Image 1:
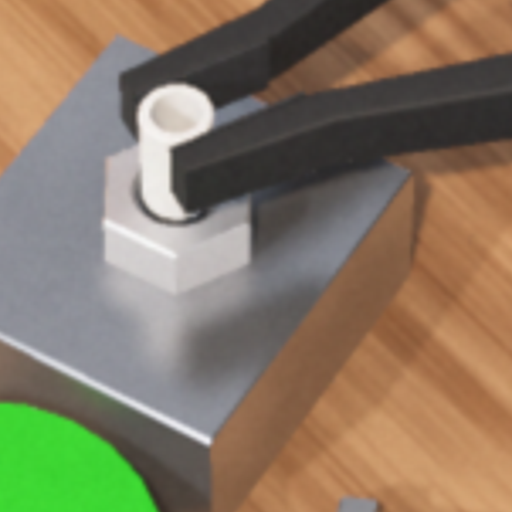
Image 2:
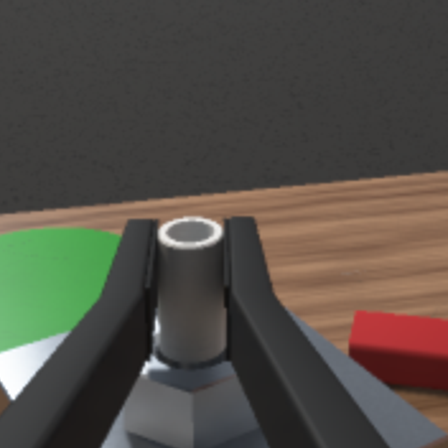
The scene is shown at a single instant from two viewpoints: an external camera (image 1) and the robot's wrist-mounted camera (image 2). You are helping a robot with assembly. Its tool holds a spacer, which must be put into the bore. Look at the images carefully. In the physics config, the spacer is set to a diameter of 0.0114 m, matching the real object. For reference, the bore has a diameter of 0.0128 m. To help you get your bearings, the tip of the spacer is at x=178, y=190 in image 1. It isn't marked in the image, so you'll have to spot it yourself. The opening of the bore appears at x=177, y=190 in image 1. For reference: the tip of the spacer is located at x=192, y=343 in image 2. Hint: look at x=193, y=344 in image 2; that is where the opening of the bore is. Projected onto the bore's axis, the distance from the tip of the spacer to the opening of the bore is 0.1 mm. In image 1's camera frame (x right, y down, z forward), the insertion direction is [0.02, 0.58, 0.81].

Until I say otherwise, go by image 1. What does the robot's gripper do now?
It's lined up and straight, so push it straight in.
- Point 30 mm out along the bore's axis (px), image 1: x=173, y=67
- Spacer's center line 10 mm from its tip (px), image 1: x=177, y=150
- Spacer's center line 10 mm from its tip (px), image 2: x=191, y=285
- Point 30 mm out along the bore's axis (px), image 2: x=190, y=168
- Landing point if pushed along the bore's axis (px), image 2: x=192, y=344
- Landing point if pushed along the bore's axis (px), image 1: x=178, y=190
